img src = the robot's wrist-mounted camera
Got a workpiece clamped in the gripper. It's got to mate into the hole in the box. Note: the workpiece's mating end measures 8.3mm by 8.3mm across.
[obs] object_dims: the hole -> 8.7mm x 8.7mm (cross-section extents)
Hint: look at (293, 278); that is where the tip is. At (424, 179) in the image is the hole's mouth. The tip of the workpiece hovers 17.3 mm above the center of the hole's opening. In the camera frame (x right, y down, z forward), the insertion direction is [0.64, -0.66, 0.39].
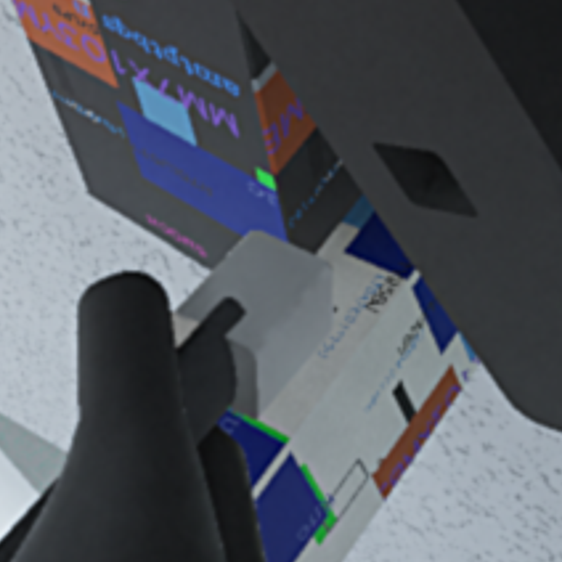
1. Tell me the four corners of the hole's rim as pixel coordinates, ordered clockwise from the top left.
(368, 141), (438, 151), (482, 219), (412, 205)
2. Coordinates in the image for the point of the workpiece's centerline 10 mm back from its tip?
(227, 352)
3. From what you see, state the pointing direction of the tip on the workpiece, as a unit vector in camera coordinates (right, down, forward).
[0.64, -0.48, 0.61]
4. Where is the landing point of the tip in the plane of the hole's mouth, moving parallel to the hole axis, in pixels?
(403, 137)
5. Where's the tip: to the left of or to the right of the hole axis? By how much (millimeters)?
3.7 mm left
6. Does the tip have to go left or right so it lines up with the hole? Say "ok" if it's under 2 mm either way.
Right
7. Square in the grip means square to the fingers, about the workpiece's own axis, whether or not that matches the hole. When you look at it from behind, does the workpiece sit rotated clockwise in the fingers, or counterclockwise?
clockwise
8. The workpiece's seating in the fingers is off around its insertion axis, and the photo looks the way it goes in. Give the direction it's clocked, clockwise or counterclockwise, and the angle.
clockwise, 25°
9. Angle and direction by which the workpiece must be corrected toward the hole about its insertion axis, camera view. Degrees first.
25° counterclockwise
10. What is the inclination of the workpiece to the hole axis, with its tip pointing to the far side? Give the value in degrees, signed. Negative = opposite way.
+16
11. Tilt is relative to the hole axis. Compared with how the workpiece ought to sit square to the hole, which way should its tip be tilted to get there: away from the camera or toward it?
Toward it
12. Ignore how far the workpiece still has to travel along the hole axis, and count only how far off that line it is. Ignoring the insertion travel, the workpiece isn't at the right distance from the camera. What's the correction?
Move it farther from the camera.
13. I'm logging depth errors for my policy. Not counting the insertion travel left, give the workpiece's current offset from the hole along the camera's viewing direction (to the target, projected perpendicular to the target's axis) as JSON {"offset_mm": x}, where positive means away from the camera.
{"offset_mm": -4.4}
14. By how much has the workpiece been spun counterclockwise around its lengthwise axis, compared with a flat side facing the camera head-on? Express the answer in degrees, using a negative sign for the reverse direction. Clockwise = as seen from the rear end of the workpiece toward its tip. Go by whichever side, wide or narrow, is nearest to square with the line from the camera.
+29
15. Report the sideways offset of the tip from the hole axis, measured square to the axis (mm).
5.8
